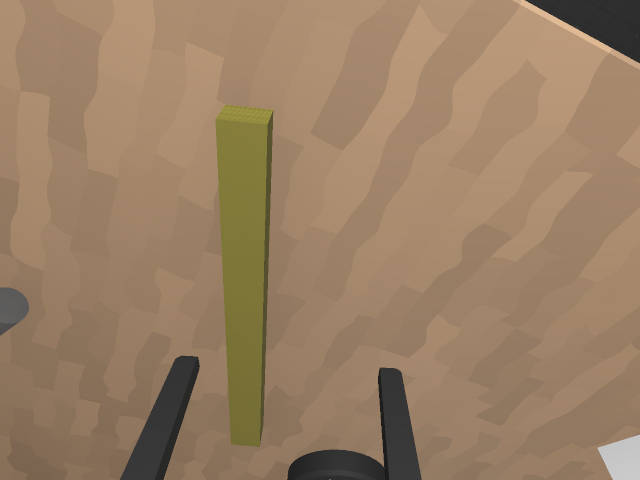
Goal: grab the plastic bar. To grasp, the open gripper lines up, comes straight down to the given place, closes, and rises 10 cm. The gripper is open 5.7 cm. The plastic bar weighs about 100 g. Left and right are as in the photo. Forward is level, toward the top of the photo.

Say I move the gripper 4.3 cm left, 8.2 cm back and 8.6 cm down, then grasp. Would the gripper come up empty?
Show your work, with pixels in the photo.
Open fingertips: [188, 333] and [285, 338]
Their height above the table: 2.5 cm
Way in: clear.
Between the pads: nothing. They close 0.6 cm short of it.
Answer: Yes
